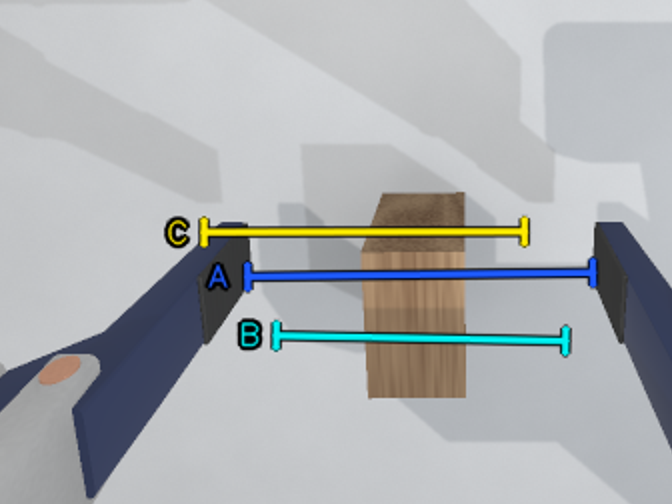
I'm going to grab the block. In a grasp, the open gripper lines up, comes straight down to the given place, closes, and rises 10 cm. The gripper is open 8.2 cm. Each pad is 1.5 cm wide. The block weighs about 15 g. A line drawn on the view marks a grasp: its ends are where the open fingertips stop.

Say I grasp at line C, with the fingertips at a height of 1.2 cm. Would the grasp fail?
No
